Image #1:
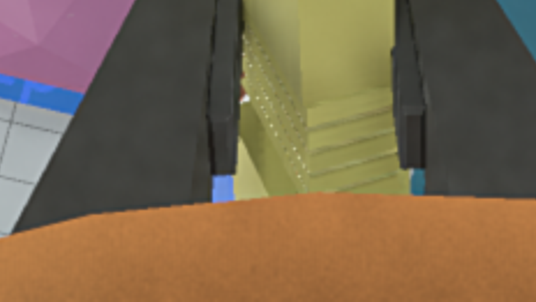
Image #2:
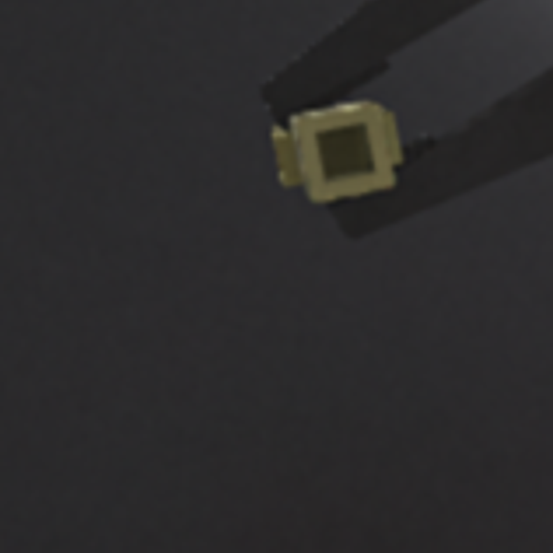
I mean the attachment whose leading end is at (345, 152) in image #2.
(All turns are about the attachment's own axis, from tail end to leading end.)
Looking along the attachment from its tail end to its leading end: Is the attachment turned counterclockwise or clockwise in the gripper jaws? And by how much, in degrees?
counterclockwise, 19 degrees
